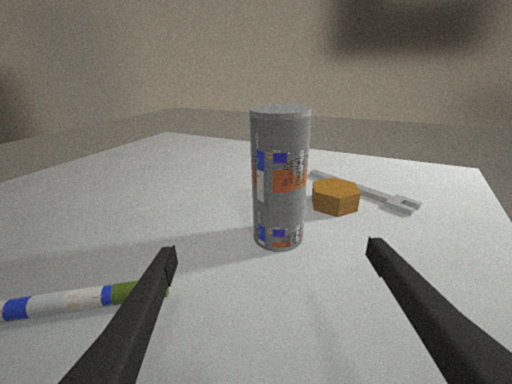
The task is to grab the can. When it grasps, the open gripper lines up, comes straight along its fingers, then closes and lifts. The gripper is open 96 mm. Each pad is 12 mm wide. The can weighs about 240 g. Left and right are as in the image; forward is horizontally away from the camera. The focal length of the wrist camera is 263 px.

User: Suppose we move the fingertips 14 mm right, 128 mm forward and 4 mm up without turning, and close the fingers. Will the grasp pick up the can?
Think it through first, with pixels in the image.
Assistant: Open fingertips: (228, 159) and (331, 156)
Their height above the table: 89 mm
Way in: clear.
The fingers overlap it by 26 mm from their tips.
Width at the pads: 52 mm
Once gripped, the pads press on it head-on.
Weight: about 240 g
Center of mass: (278, 179)
The pads can hold that.
Answer: Yes

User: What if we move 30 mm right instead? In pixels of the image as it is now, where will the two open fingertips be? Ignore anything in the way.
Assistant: (235, 252) and (425, 244)

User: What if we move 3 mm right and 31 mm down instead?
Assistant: (190, 297) and (363, 289)

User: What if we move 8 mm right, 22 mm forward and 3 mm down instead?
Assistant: (201, 232) and (365, 225)

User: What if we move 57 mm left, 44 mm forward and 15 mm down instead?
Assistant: (113, 230) and (255, 224)

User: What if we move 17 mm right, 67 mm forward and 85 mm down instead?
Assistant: (232, 280) and (341, 274)

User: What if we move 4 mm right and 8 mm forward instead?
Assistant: (188, 244) and (368, 236)

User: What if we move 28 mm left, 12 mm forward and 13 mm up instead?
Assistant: (125, 219) and (308, 212)

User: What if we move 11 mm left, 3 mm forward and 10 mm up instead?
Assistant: (152, 234) and (344, 226)
